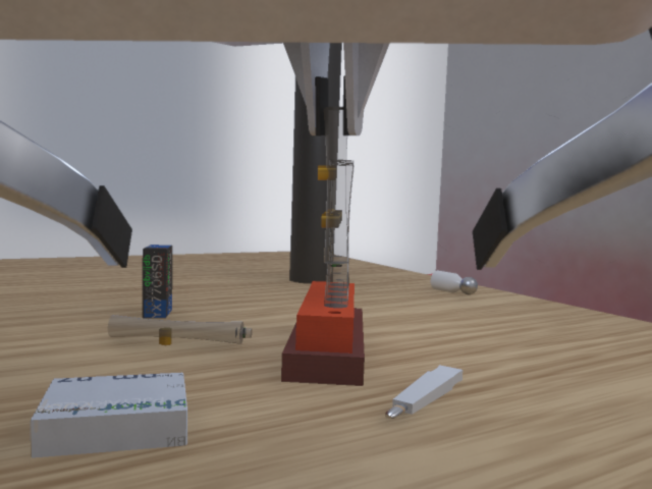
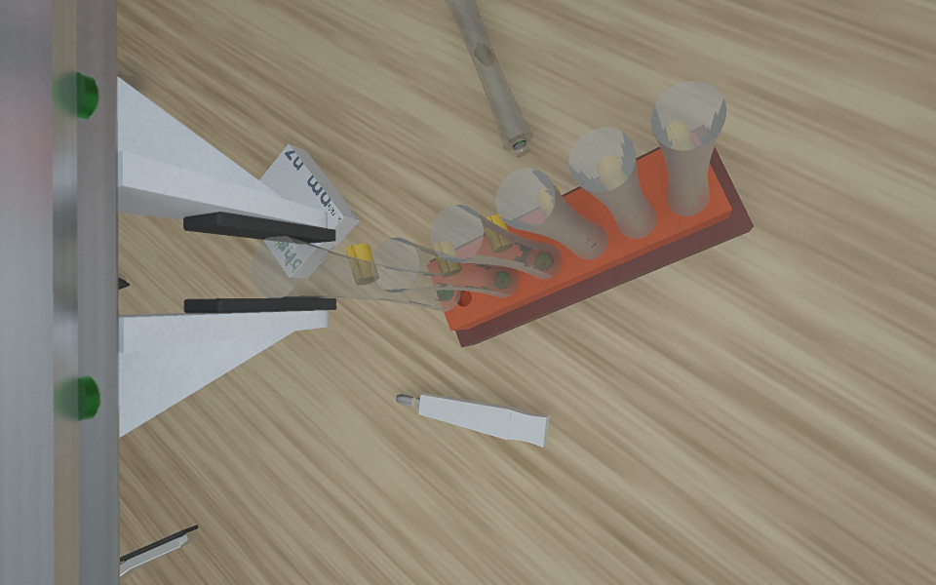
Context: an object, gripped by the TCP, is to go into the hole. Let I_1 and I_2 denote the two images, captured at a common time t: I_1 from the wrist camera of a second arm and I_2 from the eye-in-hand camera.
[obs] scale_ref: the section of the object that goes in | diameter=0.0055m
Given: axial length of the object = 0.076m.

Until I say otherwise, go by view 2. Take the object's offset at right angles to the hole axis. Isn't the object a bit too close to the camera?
Yes

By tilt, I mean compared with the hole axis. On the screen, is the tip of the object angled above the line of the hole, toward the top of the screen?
No

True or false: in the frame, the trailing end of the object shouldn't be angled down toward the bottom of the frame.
False

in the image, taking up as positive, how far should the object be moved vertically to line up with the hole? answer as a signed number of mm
-1.3 mm
